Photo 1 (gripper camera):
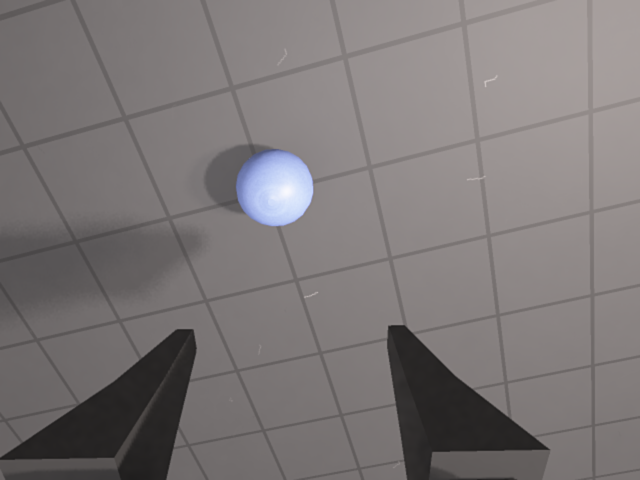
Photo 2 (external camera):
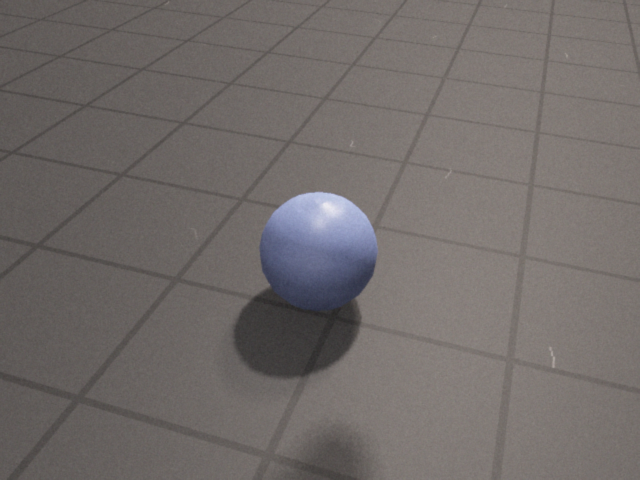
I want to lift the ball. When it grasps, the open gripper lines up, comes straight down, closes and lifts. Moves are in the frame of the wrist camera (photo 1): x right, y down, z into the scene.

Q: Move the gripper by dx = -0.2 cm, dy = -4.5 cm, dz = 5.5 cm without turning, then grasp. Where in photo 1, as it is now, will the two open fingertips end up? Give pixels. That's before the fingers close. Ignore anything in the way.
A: (223, 211) and (364, 208)

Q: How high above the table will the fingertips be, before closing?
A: 4.2 cm

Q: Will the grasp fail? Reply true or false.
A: true

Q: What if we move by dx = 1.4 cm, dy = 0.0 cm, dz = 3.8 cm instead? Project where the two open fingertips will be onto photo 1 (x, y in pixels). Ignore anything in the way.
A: (254, 319) and (408, 316)

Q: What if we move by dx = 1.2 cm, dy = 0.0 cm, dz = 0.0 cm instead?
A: (231, 338) and (423, 335)
